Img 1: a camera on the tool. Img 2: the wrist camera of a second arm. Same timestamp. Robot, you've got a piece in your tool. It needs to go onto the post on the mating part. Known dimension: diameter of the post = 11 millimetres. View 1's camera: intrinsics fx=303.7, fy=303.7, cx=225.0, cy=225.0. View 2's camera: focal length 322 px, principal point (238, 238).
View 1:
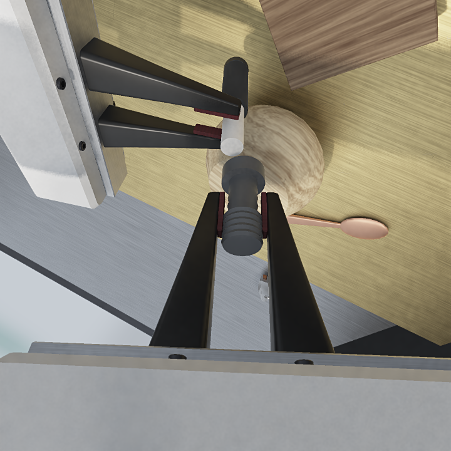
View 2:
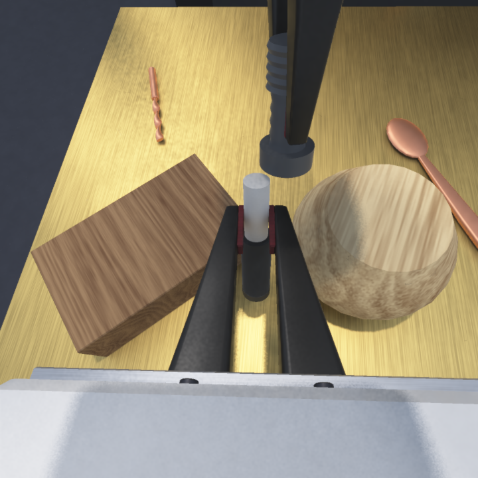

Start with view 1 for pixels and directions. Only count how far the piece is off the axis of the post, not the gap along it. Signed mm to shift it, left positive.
6.0 mm
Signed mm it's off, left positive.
-6.0 mm
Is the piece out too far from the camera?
Yes
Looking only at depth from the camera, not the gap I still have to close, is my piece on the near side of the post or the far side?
It's on the far side.
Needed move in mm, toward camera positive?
12.6 mm
